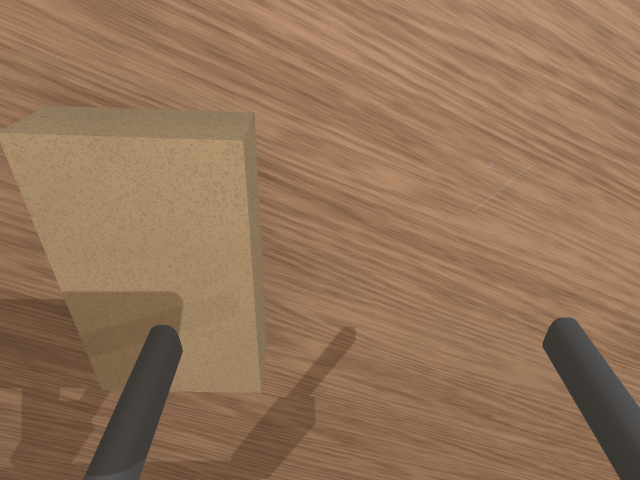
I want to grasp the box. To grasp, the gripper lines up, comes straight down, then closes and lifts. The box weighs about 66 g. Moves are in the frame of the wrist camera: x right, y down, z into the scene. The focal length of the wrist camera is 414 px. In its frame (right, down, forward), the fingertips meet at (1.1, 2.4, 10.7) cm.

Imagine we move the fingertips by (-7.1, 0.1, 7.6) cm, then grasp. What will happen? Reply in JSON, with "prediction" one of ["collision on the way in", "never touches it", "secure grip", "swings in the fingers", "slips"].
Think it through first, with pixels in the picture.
Open fingertips: (79, 298) and (289, 294)
Their height above the table: 1.3 cm
Way in: clear.
The fingers overlap it by 1.5 cm from their tips.
Width at the pads: 7.3 cm
Once gripped, the pads press on it head-on.
Weight: about 66 g
Center of mass: (168, 269), 1.7 cm horizontally from the middle of where it's gripped
The pads can hold that.
Answer: {"prediction": "secure grip"}
